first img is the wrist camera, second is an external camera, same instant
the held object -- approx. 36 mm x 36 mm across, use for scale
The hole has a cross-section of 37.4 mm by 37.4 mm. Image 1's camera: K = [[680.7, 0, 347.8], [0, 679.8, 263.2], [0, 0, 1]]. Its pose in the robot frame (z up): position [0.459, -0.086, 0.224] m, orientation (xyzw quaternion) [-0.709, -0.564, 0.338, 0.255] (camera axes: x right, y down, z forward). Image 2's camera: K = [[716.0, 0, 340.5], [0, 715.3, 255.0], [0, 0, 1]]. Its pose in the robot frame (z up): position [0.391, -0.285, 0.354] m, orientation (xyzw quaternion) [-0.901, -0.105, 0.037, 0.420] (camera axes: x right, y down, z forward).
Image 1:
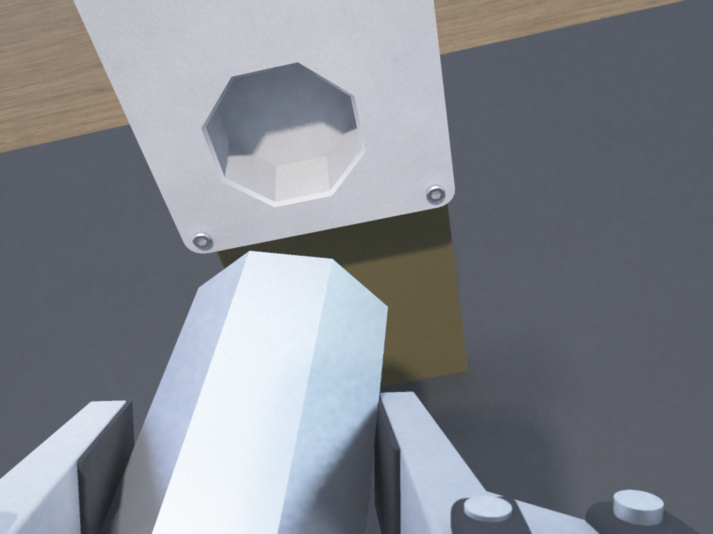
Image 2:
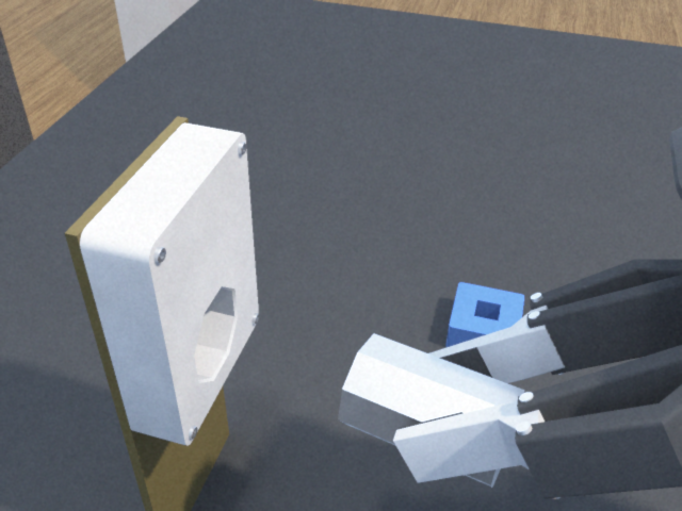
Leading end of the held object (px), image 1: (293, 324)
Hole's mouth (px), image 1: (285, 140)
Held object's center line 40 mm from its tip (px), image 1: (247, 516)
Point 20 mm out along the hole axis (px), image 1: (285, 183)
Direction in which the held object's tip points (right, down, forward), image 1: [0.11, -0.66, 0.74]
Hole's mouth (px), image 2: (217, 334)
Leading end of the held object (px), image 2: (360, 379)
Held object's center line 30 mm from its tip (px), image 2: (430, 407)
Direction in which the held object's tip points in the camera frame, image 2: [-0.89, -0.30, 0.34]
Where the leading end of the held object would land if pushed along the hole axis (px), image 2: (219, 344)
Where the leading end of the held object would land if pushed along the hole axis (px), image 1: (291, 160)
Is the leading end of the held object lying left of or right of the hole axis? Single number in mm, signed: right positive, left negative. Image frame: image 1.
1.7
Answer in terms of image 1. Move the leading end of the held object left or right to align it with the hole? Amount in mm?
Left, 1.7 mm
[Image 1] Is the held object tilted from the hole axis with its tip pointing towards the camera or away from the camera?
Towards
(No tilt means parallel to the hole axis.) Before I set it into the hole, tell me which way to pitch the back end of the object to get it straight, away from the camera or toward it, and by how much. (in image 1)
Toward the camera by 2°
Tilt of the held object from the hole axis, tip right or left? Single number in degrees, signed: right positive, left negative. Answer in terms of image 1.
10
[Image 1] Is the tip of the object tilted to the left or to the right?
The tip is tilted to the right.
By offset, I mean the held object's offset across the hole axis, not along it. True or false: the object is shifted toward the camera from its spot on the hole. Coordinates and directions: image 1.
False
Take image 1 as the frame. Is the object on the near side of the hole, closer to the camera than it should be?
No
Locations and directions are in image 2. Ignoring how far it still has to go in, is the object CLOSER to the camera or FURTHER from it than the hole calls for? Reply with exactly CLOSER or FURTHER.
FURTHER
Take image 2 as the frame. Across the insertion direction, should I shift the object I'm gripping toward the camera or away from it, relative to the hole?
I should shift it toward the camera.
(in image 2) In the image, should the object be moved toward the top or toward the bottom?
Top
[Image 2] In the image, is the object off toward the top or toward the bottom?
Bottom
